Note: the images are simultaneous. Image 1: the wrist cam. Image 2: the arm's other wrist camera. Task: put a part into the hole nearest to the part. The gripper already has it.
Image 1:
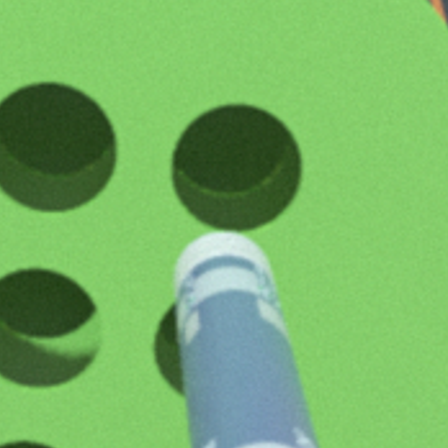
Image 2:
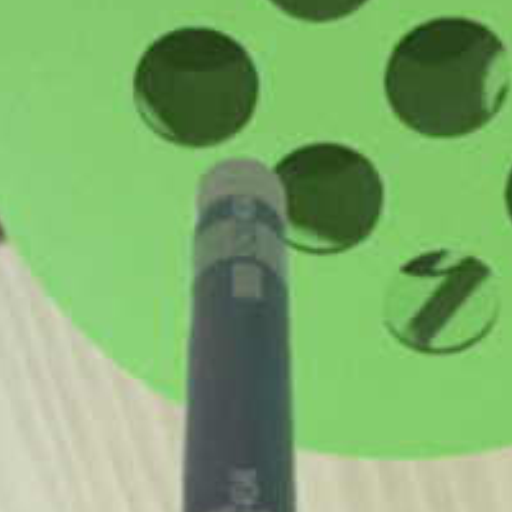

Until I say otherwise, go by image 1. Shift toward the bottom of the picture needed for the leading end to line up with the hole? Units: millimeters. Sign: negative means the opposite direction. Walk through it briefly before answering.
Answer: Leading end at (222, 278), hole at (237, 170)
Gap along the axis ≈ 35.1 mm
Pushed straight in, it lands at (209, 208)
Its miss has a component of 37.3 px toward the bottom of the picture
Scale that way ≈ 7.92 px/mm
Offset = 37.3 / 7.92 = 4.7 mm
=> -4.7
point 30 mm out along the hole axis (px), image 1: (251, 225)
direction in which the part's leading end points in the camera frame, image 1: [-0.09, -0.42, 0.90]
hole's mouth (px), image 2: (196, 88)
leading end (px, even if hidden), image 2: (239, 196)
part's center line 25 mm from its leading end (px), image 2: (239, 300)
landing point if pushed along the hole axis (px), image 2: (239, 75)
